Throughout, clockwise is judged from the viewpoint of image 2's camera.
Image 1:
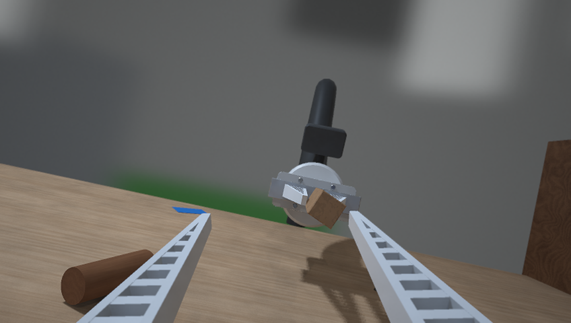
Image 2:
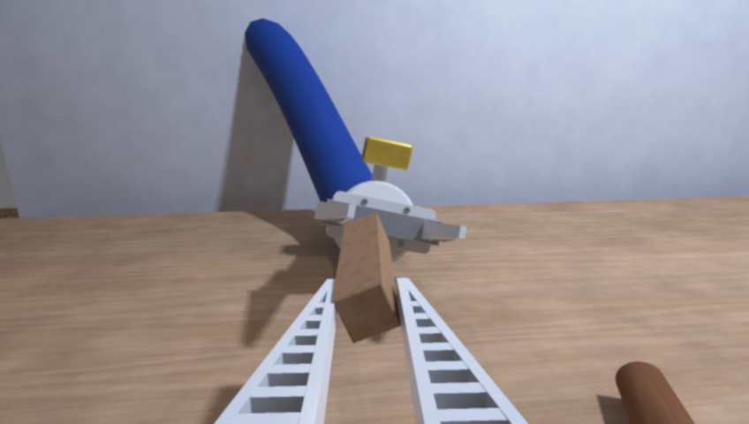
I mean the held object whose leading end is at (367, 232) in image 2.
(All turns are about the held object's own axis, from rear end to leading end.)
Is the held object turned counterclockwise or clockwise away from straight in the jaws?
Counterclockwise
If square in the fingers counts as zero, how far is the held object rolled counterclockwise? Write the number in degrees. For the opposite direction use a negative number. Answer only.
22
